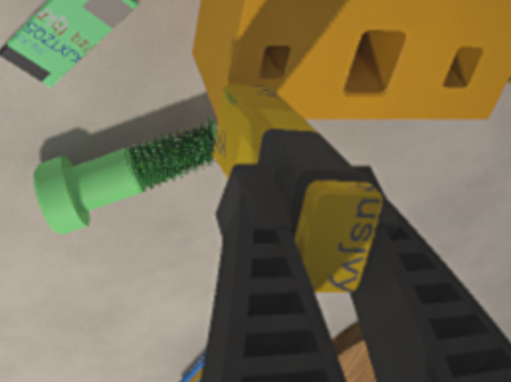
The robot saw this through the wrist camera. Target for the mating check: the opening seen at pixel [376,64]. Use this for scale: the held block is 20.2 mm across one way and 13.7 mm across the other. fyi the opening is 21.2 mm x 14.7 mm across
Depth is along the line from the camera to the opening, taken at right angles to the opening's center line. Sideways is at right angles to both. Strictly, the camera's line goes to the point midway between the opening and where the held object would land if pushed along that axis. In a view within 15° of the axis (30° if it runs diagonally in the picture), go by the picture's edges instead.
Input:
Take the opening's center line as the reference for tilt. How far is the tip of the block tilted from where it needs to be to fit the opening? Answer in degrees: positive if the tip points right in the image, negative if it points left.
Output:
-11°
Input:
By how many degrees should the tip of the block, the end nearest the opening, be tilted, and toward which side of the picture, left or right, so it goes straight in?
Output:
11° to the right
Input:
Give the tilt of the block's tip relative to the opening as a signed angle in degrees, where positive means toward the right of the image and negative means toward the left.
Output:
-11°
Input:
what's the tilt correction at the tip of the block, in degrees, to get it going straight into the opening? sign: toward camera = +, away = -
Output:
+19°
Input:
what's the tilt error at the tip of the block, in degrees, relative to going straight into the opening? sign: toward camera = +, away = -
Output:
-19°
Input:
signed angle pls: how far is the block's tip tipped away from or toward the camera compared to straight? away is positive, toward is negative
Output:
+19°
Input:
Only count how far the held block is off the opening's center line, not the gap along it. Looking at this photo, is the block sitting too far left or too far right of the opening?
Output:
It's sitting too far left.
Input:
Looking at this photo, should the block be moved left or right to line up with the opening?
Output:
It should be moved right.
